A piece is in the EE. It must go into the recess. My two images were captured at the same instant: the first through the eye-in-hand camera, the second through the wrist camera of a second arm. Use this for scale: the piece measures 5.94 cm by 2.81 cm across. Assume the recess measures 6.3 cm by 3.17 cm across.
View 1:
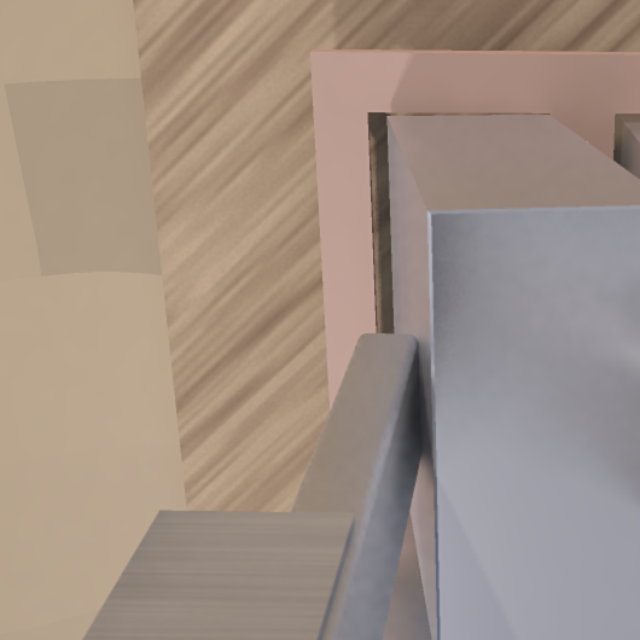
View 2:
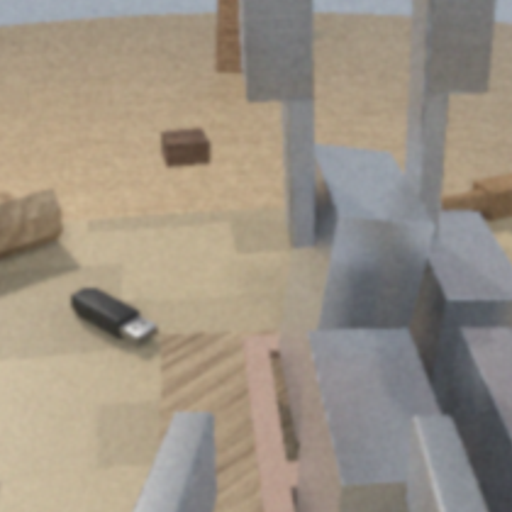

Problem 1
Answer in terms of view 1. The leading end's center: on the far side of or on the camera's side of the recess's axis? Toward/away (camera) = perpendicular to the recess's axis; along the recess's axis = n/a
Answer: camera's side
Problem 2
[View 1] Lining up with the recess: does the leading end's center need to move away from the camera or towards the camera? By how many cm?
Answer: 0.16 cm away
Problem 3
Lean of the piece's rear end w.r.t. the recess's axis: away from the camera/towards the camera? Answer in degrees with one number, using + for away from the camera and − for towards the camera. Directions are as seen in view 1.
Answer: -1.7
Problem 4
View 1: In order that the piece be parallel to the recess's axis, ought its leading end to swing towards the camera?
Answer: yes
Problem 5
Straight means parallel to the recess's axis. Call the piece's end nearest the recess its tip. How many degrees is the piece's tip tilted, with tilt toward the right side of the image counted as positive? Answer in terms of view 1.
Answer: -5.7°
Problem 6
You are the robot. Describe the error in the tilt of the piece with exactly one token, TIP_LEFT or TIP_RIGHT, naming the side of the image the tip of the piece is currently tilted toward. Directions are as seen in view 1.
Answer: TIP_LEFT
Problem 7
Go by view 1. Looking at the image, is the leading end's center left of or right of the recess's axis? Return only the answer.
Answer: right
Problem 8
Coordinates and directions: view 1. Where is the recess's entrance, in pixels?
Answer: (461,286)
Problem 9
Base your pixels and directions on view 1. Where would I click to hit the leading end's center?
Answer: (470,281)
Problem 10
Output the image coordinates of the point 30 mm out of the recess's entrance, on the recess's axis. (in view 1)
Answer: (464,341)
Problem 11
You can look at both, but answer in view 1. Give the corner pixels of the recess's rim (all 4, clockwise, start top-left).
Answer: (367,112), (550,113), (545,441), (380,444)
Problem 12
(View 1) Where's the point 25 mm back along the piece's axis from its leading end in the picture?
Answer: (488,320)
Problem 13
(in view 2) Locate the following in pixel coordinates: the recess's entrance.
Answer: (321,399)
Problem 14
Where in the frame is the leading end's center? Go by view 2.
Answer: (325,391)
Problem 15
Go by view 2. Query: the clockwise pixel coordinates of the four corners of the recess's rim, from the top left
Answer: (268,350), (350,347), (381,457), (286,461)
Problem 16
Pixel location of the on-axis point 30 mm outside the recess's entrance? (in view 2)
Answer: (326,330)
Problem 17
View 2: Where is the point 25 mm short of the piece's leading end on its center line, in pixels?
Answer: (337,331)
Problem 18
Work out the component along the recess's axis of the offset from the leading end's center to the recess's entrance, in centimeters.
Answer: 0.25
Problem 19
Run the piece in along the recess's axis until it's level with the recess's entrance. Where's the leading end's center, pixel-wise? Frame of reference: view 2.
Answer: (324,396)
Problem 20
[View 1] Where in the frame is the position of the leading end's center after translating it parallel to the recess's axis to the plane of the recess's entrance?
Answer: (470,277)
